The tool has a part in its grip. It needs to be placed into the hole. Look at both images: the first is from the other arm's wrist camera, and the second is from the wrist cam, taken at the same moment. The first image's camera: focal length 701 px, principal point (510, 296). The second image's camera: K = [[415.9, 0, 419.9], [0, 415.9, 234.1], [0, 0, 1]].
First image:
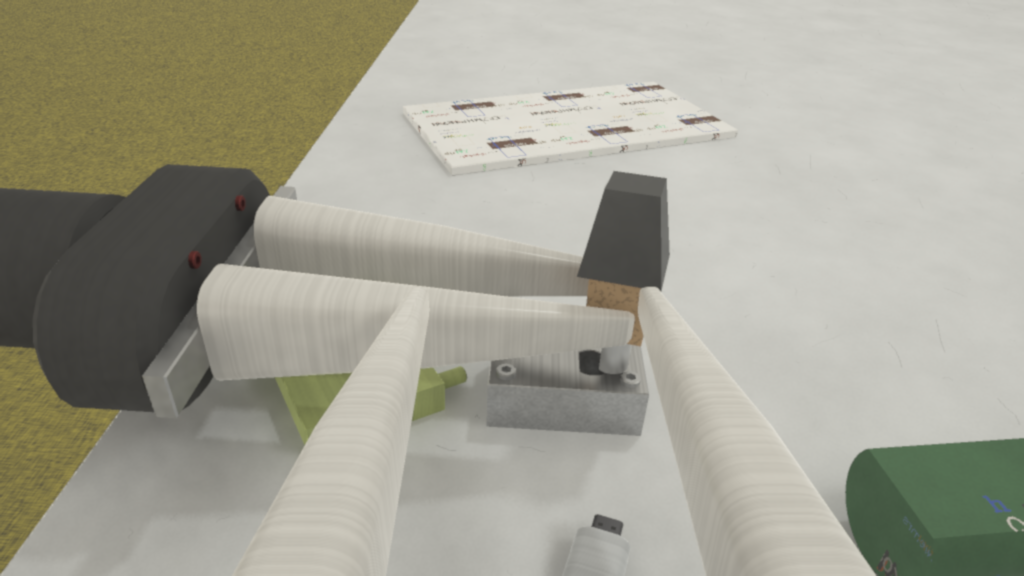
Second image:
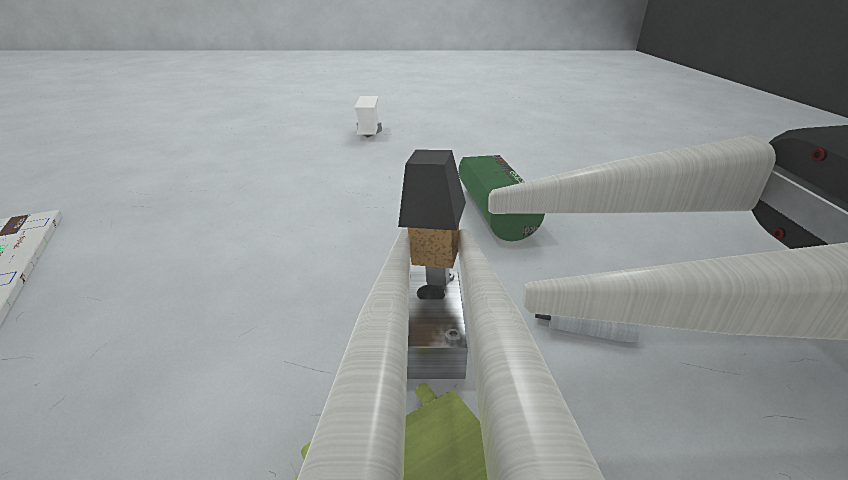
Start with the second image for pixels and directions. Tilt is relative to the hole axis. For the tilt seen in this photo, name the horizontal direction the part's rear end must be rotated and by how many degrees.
Right, 4.4°
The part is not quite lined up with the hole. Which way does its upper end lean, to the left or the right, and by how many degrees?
To the left, 4.4°
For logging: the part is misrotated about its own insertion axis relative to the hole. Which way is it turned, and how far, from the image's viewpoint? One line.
clockwise 14.1 degrees
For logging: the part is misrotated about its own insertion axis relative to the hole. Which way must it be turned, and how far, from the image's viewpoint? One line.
counterclockwise 14.1 degrees
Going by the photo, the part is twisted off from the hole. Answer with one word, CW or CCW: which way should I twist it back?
CCW
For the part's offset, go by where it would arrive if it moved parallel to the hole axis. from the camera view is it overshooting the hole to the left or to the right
to the right
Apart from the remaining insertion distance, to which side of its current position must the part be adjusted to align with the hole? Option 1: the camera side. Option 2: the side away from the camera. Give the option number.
1
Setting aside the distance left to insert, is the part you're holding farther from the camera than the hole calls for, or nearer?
Farther
